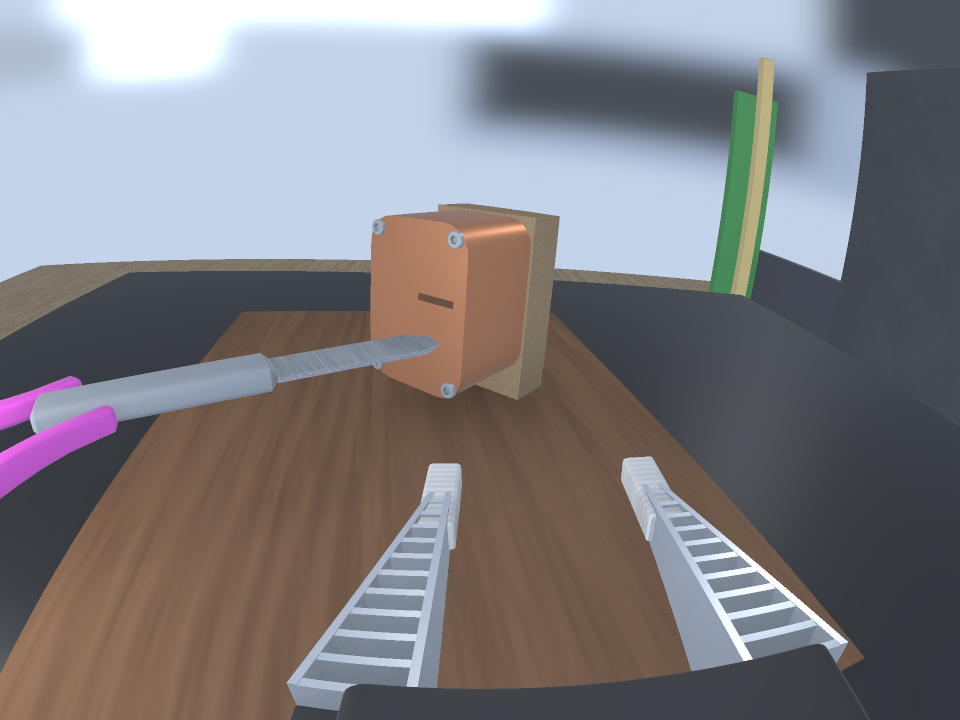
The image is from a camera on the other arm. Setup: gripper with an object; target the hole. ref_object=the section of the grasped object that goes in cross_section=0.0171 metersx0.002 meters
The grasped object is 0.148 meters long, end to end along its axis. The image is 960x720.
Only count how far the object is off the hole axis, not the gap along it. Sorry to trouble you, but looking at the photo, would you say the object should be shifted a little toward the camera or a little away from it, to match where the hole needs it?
toward

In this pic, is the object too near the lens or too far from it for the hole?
Too far

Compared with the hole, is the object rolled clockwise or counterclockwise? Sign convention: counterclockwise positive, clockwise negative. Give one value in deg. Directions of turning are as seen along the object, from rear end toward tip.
0

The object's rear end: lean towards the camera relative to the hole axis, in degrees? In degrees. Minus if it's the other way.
-17

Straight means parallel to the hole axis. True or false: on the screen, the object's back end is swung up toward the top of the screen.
True

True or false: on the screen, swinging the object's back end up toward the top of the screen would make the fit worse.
True

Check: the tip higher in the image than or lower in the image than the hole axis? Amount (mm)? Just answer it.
15 mm lower

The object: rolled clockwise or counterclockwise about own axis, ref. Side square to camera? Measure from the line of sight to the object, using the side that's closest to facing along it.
clockwise

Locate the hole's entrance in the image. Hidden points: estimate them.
(435, 300)

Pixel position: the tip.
(434, 341)

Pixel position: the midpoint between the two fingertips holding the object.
(95, 399)

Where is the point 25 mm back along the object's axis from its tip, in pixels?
(375, 351)

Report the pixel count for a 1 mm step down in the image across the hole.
2.6

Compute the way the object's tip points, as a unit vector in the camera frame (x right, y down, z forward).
[0.82, -0.16, 0.54]

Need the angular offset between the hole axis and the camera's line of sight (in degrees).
43

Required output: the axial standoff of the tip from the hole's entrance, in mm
4

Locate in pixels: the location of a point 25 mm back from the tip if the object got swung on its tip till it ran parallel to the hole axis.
(388, 358)

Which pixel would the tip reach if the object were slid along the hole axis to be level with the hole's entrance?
(441, 338)

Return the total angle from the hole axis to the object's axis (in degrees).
19
